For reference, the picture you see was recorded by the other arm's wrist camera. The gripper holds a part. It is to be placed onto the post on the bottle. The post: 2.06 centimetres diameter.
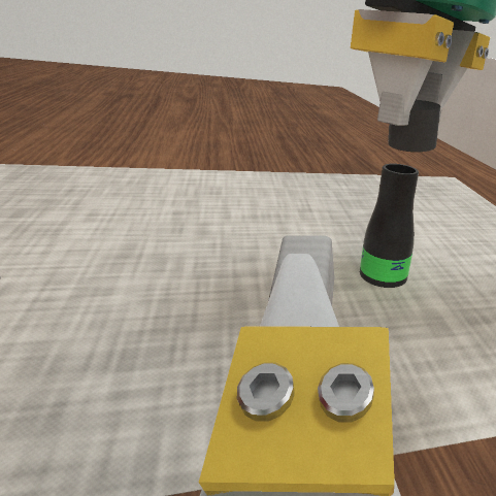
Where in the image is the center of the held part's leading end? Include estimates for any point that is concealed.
(412,144)
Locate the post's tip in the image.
(400,168)
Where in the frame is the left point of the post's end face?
(383,166)
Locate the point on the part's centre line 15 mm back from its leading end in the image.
(414,117)
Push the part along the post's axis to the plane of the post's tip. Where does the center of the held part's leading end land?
(407,169)
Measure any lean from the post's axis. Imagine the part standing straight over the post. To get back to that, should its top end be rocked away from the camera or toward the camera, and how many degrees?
Away from the camera, 4 degrees.
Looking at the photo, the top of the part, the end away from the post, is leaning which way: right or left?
left
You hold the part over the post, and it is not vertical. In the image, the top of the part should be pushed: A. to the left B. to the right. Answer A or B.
B
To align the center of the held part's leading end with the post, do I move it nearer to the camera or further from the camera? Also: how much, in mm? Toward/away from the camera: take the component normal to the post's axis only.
0.0 mm
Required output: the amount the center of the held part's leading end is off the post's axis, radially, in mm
4.0
